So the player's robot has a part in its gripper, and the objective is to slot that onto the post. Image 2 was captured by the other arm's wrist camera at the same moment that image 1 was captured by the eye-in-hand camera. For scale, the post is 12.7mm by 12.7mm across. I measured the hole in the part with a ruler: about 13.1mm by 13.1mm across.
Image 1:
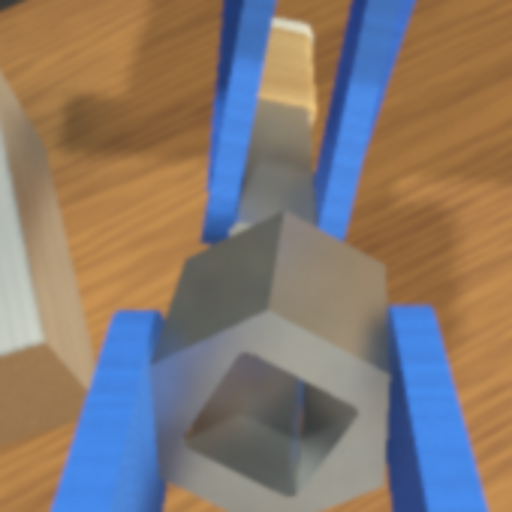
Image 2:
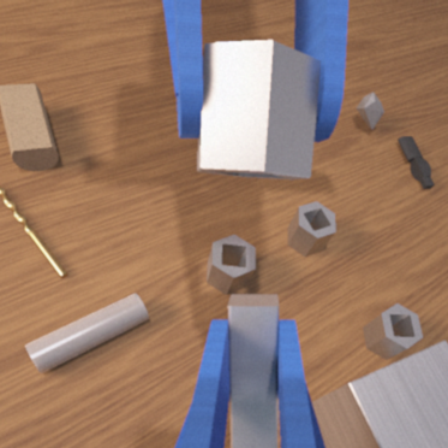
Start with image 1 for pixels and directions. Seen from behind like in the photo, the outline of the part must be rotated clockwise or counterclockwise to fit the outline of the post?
counterclockwise
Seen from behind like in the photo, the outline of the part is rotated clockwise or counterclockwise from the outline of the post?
clockwise
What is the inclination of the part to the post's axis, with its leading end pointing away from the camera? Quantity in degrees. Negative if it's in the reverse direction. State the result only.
0.7
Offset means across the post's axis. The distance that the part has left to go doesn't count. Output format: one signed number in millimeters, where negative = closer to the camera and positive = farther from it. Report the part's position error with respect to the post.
-11
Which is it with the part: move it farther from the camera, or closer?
Move it farther from the camera, 11 mm.
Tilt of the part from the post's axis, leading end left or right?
right
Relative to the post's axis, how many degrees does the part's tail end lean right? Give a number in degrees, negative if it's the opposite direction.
-3.9
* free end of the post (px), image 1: (268,267)
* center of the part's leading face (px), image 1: (284,311)
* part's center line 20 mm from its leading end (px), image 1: (271,413)
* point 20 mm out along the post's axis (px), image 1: (266,341)
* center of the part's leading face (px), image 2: (251,175)
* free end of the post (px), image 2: (253,299)
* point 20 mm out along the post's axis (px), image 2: (253,222)
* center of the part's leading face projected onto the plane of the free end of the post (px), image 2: (252,311)
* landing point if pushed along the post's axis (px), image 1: (285,200)
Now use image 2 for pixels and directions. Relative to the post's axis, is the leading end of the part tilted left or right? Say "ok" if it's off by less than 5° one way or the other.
ok
